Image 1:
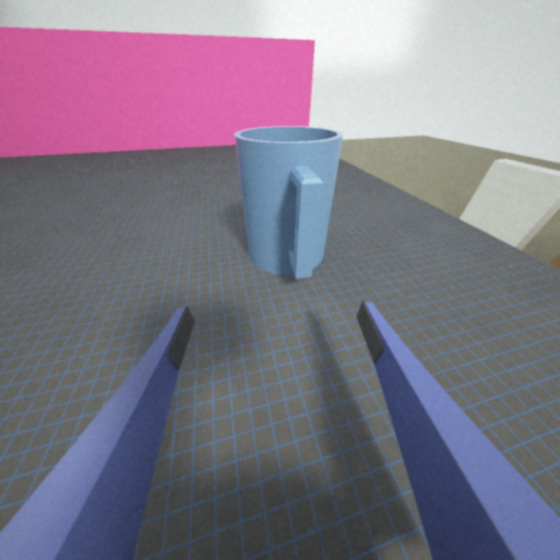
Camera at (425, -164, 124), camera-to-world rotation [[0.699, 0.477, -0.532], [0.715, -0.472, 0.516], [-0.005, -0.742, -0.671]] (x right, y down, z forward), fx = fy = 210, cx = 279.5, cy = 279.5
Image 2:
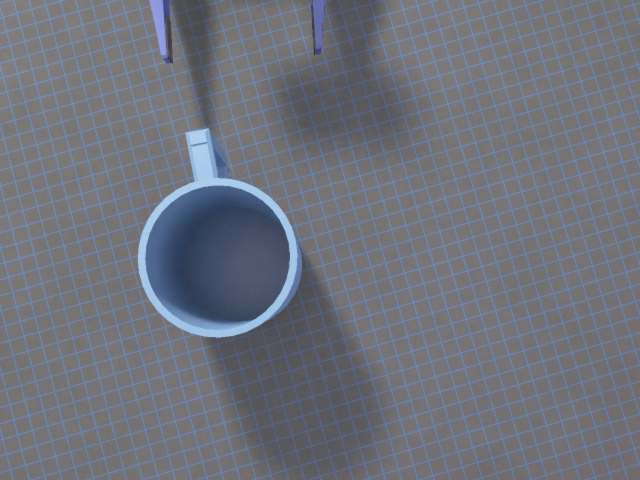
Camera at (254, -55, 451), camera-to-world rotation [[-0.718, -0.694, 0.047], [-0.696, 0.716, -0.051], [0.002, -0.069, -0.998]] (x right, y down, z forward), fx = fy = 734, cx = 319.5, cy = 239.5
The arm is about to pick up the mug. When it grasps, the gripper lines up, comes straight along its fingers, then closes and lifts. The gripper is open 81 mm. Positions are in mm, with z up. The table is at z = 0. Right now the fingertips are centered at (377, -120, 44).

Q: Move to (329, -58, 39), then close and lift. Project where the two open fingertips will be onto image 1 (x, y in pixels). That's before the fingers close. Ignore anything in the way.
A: (238, 237) and (342, 235)

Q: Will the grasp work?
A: Yes
